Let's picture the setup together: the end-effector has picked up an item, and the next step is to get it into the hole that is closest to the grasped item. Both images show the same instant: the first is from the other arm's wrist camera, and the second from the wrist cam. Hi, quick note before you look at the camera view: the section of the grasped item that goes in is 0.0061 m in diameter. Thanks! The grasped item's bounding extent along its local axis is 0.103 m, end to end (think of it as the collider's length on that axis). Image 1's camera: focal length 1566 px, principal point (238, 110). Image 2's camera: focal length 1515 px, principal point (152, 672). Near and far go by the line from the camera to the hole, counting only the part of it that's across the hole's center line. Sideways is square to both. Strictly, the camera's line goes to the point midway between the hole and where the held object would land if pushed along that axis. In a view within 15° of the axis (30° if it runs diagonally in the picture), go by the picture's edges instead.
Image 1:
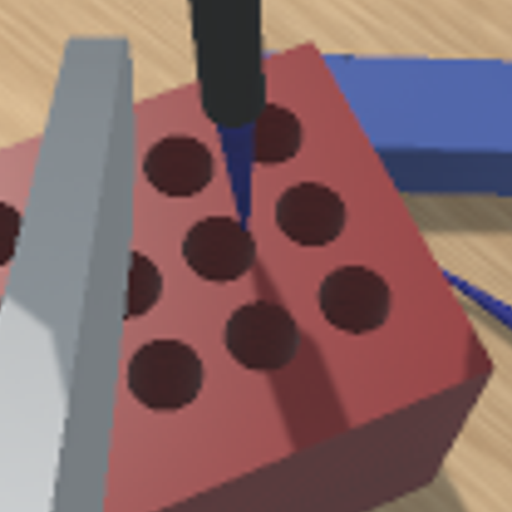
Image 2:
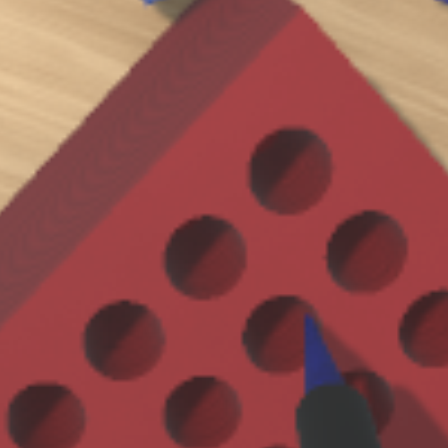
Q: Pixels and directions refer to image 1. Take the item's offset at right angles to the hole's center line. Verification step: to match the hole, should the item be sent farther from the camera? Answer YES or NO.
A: NO

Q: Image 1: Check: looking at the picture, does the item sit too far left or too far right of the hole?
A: Too far right

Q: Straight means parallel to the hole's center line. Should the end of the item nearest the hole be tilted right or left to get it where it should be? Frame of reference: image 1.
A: left

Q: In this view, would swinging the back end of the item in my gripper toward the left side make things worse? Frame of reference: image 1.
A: Yes
